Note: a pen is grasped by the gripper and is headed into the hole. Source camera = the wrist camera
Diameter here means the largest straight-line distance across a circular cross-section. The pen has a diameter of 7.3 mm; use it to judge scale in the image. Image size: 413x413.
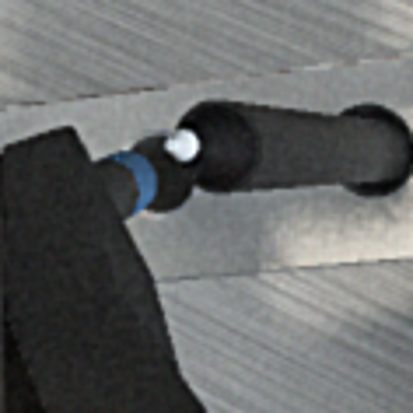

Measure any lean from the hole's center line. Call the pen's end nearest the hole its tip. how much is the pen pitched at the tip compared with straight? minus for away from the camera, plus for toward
-7°

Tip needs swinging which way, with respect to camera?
Toward the camera.

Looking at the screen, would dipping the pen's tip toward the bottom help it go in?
Yes

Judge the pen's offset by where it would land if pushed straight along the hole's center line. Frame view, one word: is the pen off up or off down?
down

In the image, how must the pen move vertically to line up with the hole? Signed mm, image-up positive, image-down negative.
+0.8 mm
